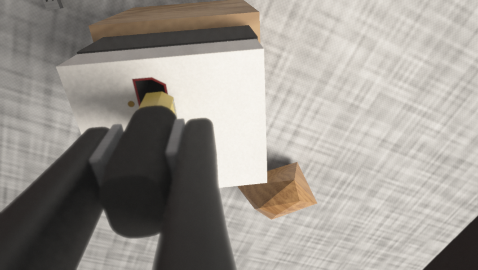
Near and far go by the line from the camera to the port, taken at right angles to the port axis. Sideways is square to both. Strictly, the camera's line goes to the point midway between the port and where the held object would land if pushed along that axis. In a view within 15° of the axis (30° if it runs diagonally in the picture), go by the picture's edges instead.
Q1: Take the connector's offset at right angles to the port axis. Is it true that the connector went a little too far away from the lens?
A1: Yes

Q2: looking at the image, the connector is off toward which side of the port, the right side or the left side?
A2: the right side

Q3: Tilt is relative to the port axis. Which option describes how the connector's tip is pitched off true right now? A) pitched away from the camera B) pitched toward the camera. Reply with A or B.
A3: A
